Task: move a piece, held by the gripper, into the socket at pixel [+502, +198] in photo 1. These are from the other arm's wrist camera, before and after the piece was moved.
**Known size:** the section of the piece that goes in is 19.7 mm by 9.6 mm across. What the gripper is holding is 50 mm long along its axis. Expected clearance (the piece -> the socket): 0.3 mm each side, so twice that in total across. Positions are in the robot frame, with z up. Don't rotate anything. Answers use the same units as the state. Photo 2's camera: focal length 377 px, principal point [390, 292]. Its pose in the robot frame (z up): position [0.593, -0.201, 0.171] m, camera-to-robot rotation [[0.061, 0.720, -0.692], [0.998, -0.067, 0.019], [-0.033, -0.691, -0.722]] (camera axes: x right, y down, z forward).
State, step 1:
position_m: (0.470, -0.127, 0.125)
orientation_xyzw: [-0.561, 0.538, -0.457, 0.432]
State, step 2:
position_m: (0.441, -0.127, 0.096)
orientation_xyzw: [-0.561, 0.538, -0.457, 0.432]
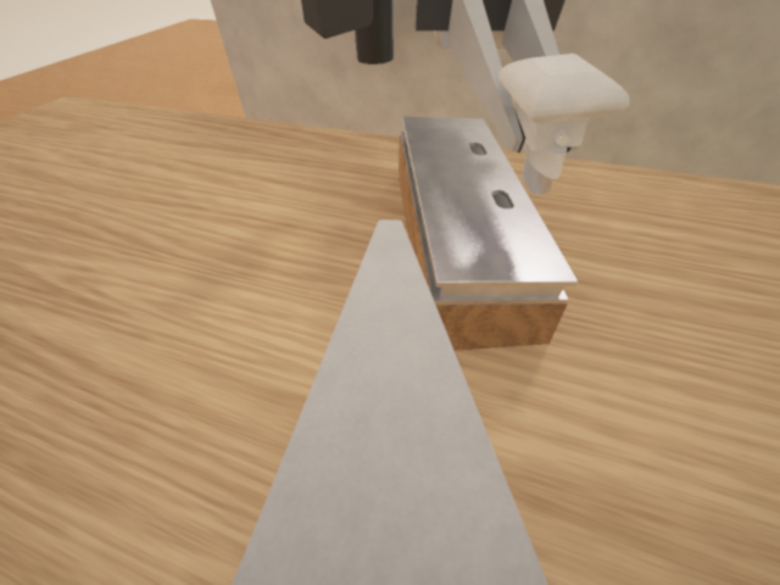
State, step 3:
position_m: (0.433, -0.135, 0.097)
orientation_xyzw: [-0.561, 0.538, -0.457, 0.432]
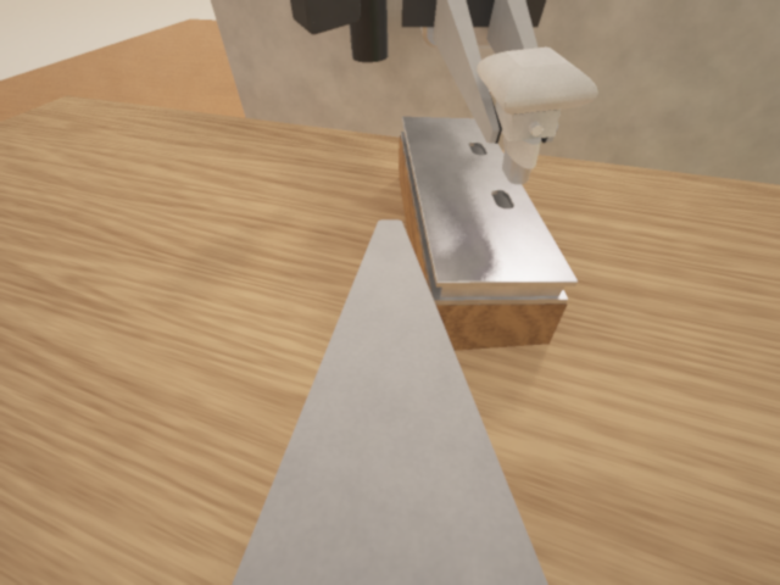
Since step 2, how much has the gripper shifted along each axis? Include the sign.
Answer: (-0.008, -0.008, 0.001)
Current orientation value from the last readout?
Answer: [-0.561, 0.538, -0.457, 0.432]
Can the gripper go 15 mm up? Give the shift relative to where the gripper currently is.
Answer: (0.000, 0.000, 0.015)
